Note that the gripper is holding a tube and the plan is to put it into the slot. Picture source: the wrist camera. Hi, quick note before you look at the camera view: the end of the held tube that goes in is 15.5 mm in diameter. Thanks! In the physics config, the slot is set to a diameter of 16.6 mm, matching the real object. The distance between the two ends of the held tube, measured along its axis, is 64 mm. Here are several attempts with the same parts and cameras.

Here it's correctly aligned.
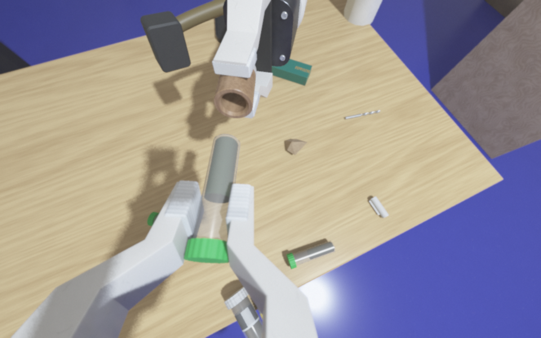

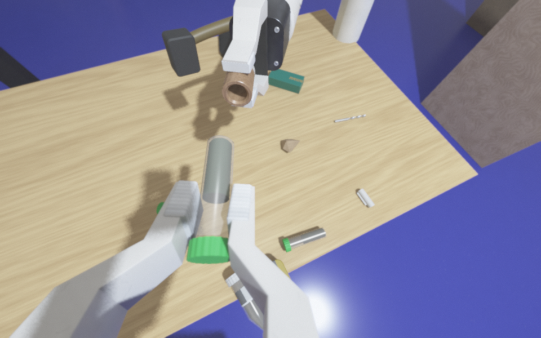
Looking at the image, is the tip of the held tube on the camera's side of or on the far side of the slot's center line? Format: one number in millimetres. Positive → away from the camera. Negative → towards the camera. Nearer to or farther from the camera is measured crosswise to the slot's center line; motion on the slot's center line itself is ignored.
-17.5
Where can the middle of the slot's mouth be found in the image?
(237, 94)
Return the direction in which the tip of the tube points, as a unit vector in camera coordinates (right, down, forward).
[-0.05, -0.84, 0.54]

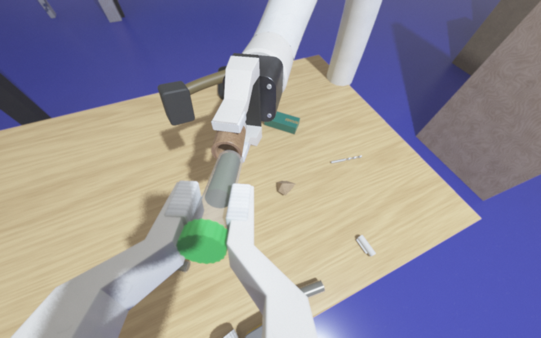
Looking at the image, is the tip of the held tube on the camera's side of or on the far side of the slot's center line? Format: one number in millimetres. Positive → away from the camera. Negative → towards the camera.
-27.1
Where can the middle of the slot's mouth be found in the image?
(226, 153)
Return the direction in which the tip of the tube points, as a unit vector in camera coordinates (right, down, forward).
[0.02, -0.58, 0.81]

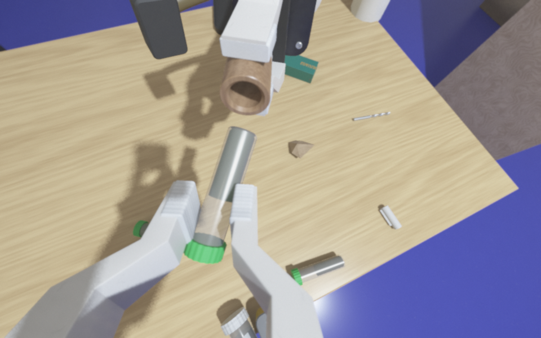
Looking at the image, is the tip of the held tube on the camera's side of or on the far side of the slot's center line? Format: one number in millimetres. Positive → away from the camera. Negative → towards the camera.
9.9
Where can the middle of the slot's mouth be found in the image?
(245, 97)
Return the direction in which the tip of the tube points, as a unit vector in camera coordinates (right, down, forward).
[0.30, -0.95, 0.07]

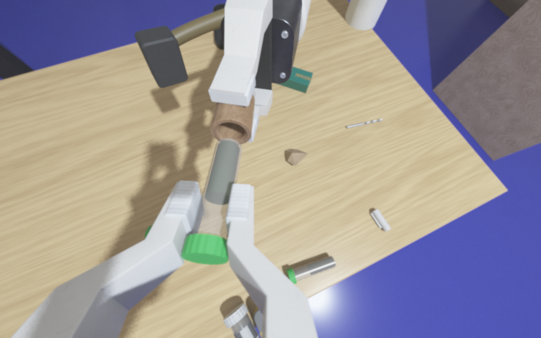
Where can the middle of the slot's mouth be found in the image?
(231, 133)
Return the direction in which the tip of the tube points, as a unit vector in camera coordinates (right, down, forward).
[0.04, -0.80, 0.60]
